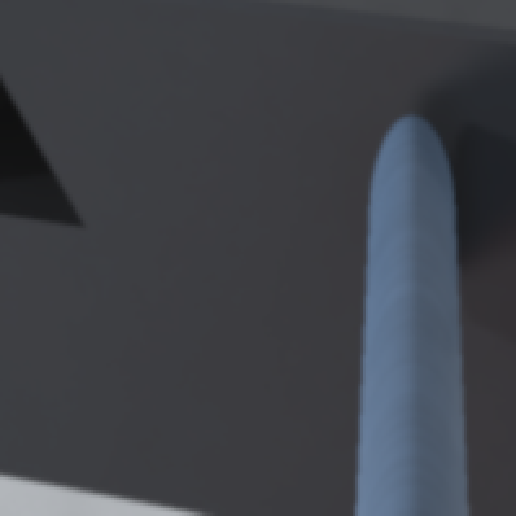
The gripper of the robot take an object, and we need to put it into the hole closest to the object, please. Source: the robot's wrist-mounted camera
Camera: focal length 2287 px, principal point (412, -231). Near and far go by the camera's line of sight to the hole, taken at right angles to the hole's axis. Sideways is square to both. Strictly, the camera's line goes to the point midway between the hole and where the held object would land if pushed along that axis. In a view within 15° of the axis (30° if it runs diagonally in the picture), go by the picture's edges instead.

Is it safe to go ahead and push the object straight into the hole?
No. Swing the object's back end 14.5 degrees left and 11.9 degrees away from the camera, pivoting on its leading end. Shift the object 1.6 mm away from the camera. Then push it straight in.
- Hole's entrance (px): (416, 215)
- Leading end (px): (412, 217)
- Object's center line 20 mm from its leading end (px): (412, 346)
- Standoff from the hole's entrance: 3.2 mm
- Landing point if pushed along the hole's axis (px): (425, 199)
